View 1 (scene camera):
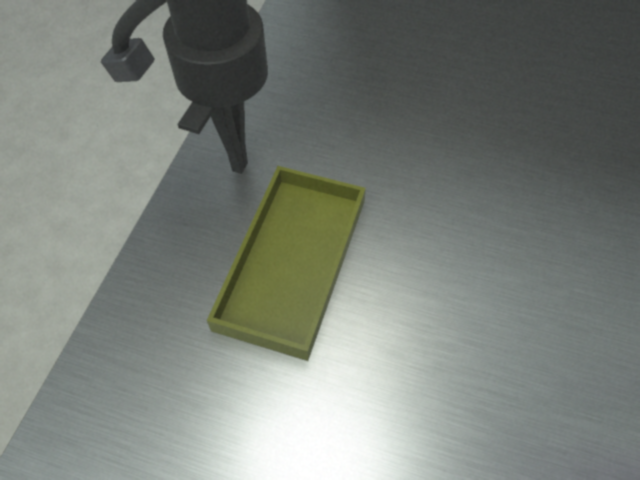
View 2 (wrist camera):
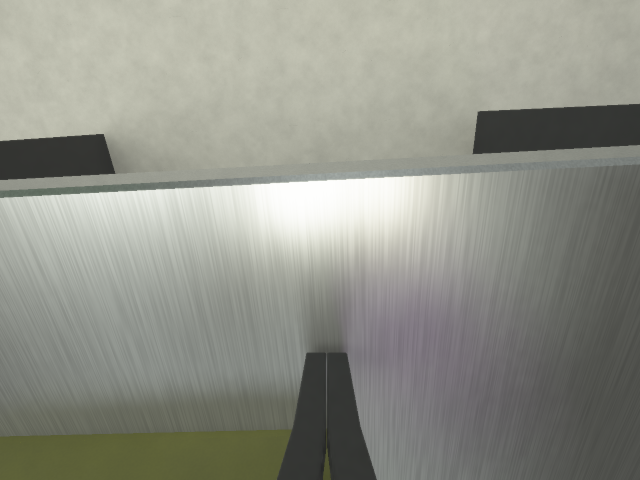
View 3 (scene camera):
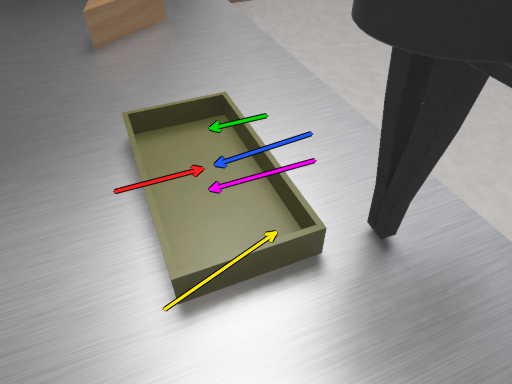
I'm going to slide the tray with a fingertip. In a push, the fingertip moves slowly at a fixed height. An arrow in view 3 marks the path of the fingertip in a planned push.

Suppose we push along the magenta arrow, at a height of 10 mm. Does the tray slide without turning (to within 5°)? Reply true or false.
false
